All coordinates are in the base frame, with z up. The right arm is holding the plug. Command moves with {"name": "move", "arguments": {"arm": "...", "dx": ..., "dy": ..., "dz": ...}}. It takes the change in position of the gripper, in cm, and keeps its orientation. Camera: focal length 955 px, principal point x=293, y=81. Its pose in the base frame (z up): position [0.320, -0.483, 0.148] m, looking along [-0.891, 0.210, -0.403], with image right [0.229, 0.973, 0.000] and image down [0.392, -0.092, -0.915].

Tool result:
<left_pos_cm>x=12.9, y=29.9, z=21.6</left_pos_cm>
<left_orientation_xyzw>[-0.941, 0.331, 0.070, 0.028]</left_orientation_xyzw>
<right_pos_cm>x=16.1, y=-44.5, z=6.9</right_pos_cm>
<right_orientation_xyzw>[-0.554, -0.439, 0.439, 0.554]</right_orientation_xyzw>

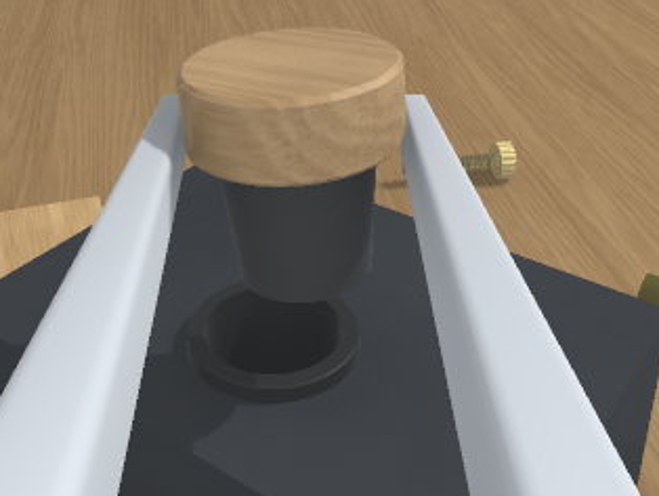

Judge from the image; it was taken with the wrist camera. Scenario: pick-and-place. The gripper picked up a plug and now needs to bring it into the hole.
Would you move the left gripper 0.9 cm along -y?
{"name": "move", "arguments": {"arm": "left", "dx": 0.0, "dy": -0.9, "dz": 0.0}}
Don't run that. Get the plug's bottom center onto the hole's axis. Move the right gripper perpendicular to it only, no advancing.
{"name": "move", "arguments": {"arm": "right", "dx": -1.2, "dy": -0.4, "dz": 0.0}}
